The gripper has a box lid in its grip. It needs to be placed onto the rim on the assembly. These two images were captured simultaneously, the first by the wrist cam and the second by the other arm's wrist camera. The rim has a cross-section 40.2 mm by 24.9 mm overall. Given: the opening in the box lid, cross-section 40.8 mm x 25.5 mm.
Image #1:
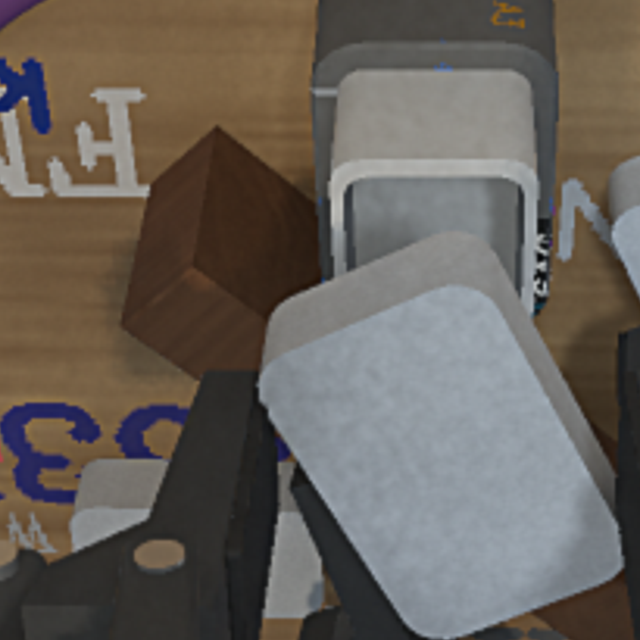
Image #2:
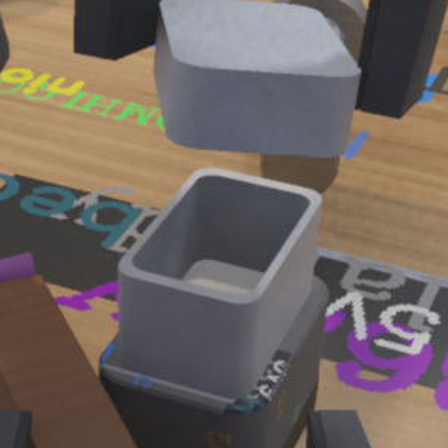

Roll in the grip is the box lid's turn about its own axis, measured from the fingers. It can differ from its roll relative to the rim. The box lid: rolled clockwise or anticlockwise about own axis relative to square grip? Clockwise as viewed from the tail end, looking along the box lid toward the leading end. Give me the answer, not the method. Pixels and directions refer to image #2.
Anticlockwise

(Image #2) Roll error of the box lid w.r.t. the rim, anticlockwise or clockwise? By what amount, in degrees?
Anticlockwise, 26°

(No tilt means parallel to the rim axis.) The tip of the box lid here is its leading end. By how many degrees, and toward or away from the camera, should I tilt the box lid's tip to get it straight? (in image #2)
9 degrees, away from the camera.

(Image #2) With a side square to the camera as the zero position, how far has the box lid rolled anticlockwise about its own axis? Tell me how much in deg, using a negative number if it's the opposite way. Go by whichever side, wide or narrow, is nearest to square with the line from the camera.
+9
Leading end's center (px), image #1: (448, 412)
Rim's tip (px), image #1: (434, 292)
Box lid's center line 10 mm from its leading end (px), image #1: (448, 462)
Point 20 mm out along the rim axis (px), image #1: (433, 400)
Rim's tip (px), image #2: (224, 230)
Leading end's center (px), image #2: (243, 108)
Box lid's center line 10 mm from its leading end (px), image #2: (251, 46)
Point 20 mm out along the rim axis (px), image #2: (231, 125)
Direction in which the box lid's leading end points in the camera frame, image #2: [-0.09, 0.86, 0.51]
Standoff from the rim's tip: 22.9 mm
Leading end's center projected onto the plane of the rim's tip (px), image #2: (235, 230)
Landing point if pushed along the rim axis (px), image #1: (448, 286)

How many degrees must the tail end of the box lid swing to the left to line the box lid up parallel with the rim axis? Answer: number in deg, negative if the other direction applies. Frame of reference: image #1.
0

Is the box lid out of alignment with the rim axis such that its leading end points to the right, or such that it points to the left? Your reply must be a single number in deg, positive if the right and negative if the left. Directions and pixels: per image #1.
0
